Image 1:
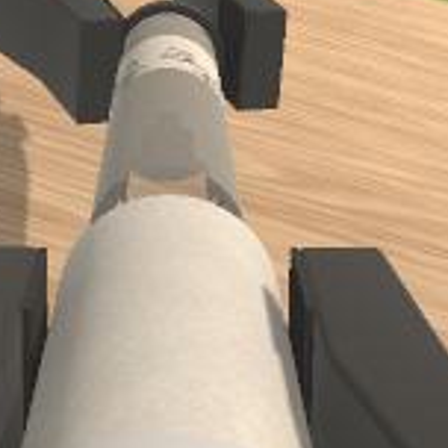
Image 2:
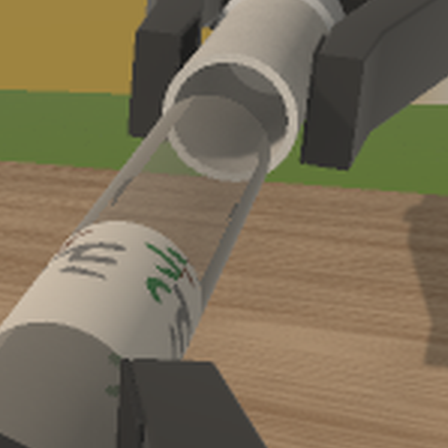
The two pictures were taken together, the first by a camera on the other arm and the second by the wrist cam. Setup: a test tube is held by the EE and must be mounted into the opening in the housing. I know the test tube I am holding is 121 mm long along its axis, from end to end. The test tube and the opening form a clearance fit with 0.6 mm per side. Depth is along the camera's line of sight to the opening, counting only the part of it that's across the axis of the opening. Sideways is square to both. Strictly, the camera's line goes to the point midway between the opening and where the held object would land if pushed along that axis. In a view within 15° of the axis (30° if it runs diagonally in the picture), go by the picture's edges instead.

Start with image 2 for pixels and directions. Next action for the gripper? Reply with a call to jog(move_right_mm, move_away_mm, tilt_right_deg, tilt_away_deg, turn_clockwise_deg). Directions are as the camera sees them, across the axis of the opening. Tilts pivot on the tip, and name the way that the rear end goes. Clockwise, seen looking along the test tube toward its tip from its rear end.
jog(-0.3, 0.0, 0, 0, 0)
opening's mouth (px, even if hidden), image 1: (168, 299)
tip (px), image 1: (167, 245)
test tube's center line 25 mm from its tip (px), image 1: (167, 186)
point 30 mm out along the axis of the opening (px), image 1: (169, 214)
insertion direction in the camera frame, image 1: [0.01, 0.20, -0.98]
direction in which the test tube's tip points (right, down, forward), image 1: [0.02, 0.20, -0.98]
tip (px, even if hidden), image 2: (211, 149)
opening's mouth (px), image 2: (229, 118)
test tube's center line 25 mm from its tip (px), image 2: (181, 200)
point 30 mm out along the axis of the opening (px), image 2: (196, 170)
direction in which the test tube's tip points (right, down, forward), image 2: [0.32, -0.28, 0.90]
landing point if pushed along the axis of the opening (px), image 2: (230, 119)
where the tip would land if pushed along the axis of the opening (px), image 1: (166, 300)
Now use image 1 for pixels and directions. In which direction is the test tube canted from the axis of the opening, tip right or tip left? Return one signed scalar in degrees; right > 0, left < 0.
+0.1
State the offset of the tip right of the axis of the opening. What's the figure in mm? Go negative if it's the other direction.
-0.2
